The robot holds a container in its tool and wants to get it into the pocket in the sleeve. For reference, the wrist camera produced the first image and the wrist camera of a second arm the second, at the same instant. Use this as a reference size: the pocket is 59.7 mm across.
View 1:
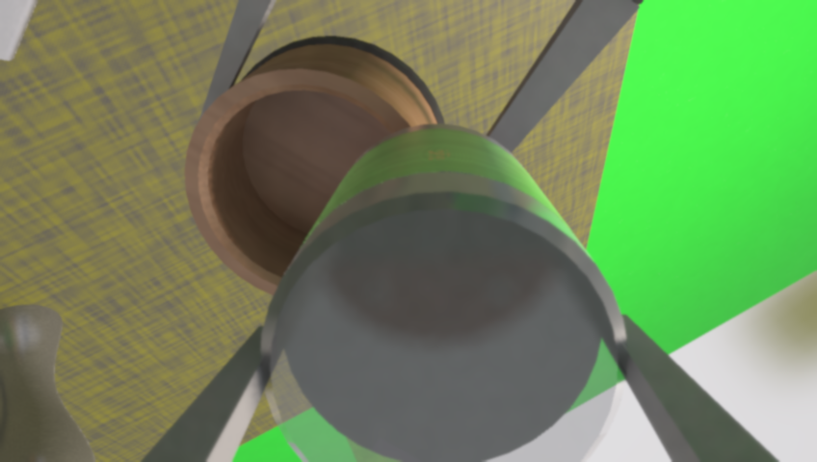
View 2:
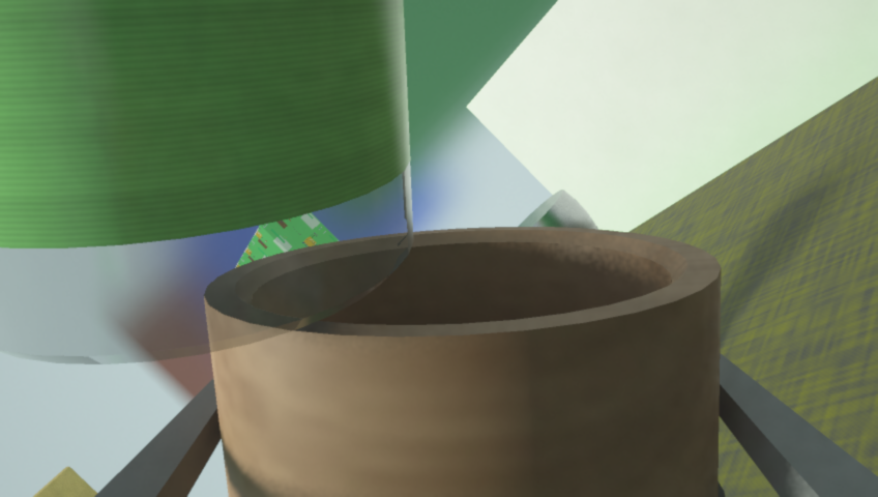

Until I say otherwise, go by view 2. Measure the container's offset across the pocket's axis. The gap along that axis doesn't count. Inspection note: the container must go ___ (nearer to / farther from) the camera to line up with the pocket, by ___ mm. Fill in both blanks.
Farther from, 8.7 mm
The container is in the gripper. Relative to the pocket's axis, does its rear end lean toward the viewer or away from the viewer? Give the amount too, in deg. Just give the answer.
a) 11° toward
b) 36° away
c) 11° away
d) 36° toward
a
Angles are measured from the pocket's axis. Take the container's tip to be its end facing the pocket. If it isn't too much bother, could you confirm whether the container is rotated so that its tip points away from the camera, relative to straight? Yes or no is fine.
Yes
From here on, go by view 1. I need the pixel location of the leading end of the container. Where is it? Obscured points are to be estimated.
[435, 225]
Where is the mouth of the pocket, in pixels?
[308, 197]
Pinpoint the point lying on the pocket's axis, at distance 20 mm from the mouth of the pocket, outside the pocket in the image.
[290, 229]
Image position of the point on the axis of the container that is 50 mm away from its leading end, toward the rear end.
[438, 296]
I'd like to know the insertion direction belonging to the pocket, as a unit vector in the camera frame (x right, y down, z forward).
[0.11, -0.45, 0.88]
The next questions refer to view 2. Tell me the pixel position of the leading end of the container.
[196, 261]
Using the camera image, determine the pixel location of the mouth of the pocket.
[457, 263]
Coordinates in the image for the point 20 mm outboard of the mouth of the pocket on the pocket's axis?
[449, 125]
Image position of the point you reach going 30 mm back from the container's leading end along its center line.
[154, 11]
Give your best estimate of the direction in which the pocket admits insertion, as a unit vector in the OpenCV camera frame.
[0.06, 0.98, 0.18]
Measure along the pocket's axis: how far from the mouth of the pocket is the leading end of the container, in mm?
5.0 mm
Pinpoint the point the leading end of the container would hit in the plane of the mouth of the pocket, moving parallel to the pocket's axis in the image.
[201, 299]
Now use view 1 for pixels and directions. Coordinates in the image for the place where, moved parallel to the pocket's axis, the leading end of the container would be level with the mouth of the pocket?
[437, 217]
